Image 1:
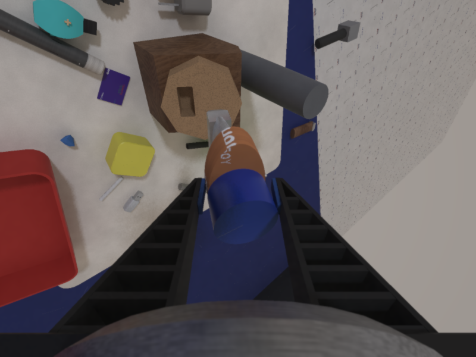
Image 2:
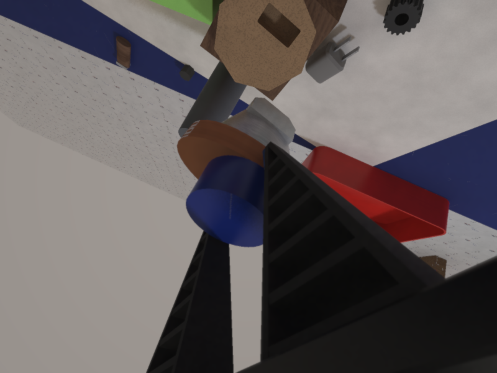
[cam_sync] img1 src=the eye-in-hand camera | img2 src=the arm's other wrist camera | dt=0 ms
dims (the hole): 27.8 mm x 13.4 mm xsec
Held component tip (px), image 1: (215, 122)
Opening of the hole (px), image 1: (186, 102)
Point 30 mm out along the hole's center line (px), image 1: (185, 118)
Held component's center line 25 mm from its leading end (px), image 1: (222, 147)
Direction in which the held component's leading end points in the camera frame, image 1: [-0.22, -0.70, 0.68]
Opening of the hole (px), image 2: (279, 26)
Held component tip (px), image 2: (272, 113)
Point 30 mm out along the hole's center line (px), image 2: (277, 36)
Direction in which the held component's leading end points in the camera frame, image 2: [0.28, -0.67, 0.69]
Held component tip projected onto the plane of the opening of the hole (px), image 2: (277, 70)
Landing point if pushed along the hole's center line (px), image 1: (210, 81)

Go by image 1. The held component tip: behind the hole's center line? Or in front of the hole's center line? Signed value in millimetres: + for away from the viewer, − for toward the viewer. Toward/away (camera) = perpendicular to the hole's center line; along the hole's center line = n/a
-20

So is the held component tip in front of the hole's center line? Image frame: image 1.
Yes

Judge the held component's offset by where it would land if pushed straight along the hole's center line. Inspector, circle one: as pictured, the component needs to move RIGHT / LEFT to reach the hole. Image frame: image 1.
Left

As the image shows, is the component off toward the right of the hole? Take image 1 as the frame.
Yes

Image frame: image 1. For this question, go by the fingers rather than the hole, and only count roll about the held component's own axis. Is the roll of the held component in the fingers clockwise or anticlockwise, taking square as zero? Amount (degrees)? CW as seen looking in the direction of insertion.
1.2° clockwise

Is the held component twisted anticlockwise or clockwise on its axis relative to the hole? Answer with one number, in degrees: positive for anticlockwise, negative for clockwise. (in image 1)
0.0

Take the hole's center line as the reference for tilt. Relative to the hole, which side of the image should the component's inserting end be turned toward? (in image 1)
Right

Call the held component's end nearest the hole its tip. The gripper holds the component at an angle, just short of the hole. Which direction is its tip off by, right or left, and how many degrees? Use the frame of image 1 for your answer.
Left, 7.0 degrees

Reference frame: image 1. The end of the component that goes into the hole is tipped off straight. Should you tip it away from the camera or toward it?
away
